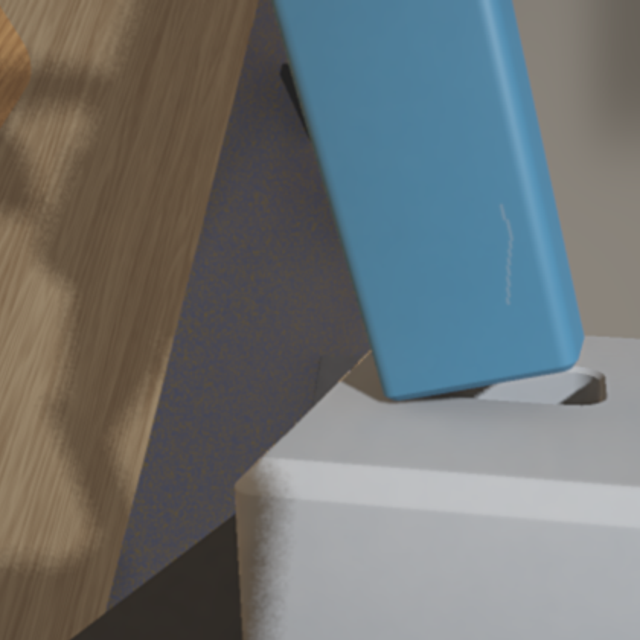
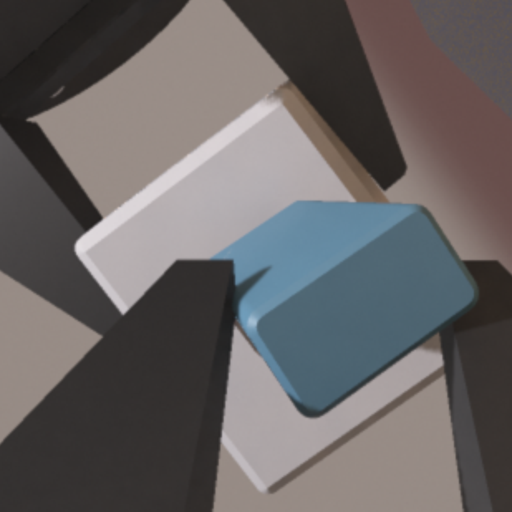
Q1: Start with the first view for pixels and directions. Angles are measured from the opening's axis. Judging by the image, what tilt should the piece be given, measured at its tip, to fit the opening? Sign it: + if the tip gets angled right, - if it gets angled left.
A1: -16°
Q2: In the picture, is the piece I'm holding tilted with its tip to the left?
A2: No
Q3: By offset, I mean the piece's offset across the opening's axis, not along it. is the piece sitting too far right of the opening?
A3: no
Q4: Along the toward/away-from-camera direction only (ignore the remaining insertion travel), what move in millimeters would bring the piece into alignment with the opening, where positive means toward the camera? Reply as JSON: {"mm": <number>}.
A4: {"mm": -7.3}
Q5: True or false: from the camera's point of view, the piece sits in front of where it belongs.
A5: True
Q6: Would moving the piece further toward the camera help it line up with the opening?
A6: No
